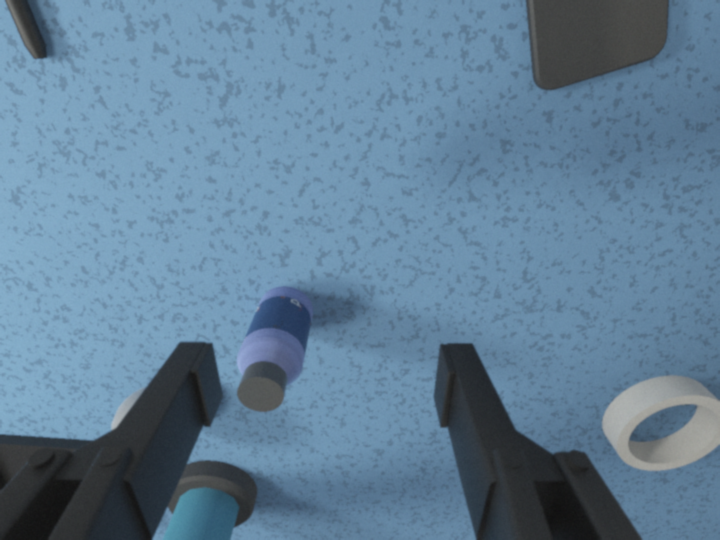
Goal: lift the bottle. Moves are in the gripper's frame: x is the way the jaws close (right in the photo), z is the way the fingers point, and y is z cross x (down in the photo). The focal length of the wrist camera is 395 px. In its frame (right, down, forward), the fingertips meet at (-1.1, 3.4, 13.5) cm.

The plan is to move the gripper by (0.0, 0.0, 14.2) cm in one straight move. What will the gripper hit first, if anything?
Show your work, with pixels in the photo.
Path of the gripper's tip: (327, 370) to (342, 223)
Height above the table: 16.5 cm to 2.3 cm
Nothing is in the way.
Answer: Nothing

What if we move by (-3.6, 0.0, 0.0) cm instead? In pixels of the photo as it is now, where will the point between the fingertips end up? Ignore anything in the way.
(222, 369)

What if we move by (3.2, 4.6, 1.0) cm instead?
(410, 440)

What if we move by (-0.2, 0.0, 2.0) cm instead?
(326, 334)

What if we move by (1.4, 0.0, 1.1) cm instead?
(369, 349)
